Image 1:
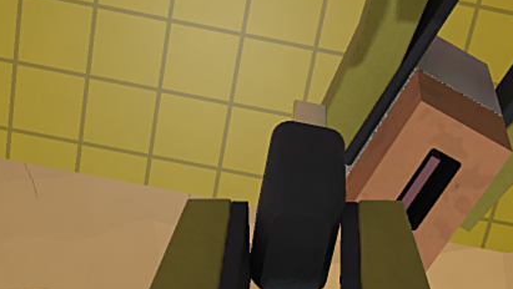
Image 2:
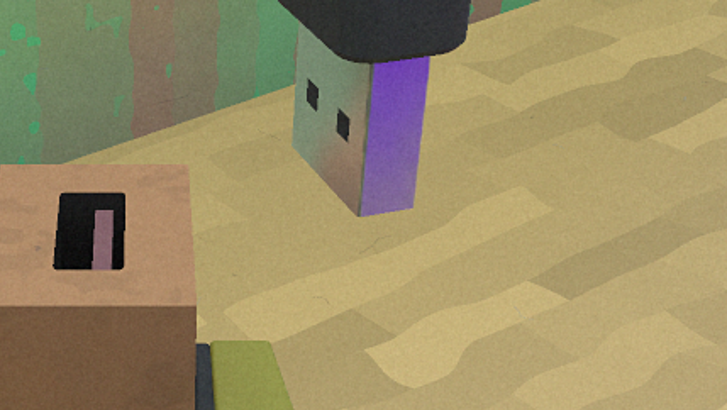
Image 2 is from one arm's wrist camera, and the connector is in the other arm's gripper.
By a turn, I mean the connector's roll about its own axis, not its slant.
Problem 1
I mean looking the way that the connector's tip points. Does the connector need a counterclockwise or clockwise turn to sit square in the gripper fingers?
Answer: Counterclockwise
